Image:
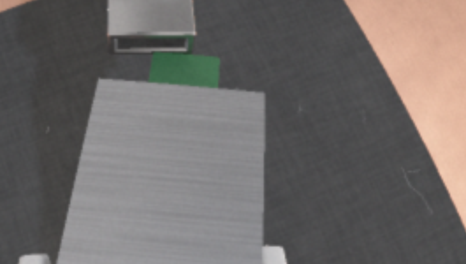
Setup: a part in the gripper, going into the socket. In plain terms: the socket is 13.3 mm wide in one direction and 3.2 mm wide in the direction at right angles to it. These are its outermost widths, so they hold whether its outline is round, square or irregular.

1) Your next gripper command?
Tilt the part's tail end 8 degrees right and 7 degrees away from the camera, pivoting on its tip. Twist it 2 degrees clockwise, as seen from its tail end. Shift the part 6.5 mm left and 3.7 mm towards the camera. Then slide it straight in.
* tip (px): [186, 59]
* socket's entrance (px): [151, 44]
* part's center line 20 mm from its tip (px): [177, 140]
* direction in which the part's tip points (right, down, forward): [0.13, -0.83, 0.55]
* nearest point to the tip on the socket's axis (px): [151, 49]
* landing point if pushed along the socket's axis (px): [185, 54]
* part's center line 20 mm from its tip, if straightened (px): [193, 147]
